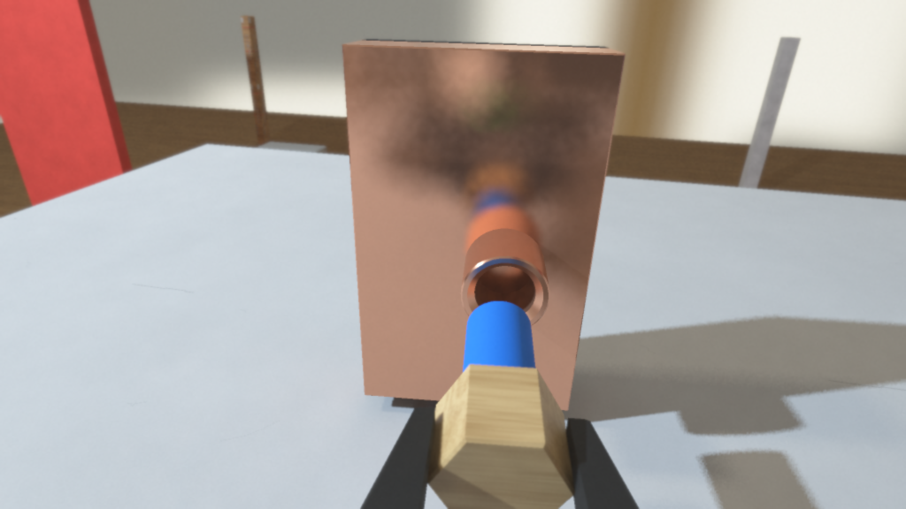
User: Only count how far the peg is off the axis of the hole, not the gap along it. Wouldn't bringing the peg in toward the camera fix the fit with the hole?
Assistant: Yes

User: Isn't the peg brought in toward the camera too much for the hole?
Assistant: No

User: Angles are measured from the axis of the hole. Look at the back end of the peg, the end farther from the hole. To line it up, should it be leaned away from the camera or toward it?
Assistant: Toward it

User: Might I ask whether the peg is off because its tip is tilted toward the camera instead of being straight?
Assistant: Yes

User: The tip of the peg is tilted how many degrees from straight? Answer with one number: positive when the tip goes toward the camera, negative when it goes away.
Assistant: +2°

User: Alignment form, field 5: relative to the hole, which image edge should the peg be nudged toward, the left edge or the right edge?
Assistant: Right edge

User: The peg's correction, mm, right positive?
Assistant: 1.6 mm
